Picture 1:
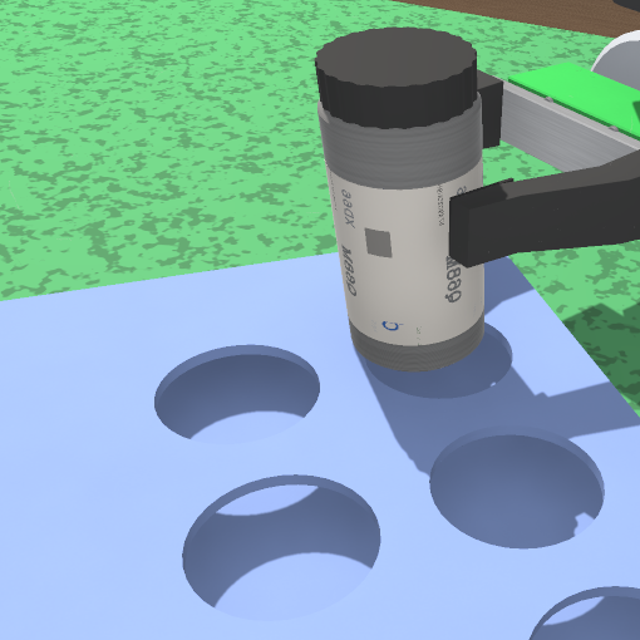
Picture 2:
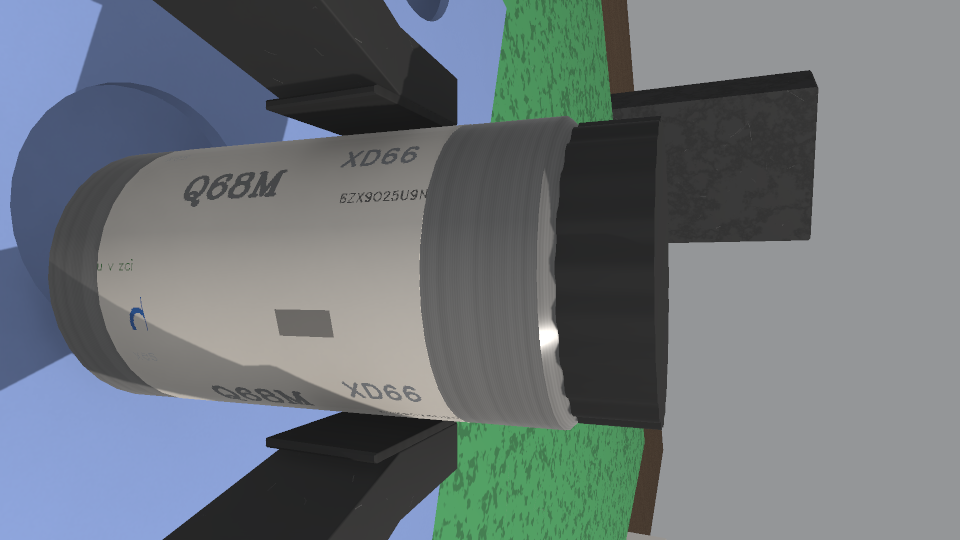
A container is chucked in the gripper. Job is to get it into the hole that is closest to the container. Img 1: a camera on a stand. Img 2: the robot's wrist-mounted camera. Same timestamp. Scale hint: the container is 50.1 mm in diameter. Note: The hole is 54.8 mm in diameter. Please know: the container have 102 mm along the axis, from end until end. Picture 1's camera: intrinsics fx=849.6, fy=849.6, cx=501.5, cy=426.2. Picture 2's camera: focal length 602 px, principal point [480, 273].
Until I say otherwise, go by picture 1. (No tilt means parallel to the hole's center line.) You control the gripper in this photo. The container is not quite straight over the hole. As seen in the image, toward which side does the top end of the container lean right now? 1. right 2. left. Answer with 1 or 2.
2
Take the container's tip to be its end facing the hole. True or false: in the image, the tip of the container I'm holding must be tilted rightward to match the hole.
False
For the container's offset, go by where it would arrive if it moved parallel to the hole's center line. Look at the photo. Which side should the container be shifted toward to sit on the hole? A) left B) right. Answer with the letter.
B
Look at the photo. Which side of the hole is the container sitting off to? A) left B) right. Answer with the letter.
A
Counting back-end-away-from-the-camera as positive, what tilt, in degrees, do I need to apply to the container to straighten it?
3 degrees
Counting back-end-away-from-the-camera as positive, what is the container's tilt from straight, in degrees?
-3 degrees
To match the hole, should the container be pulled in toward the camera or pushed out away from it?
Pulled in
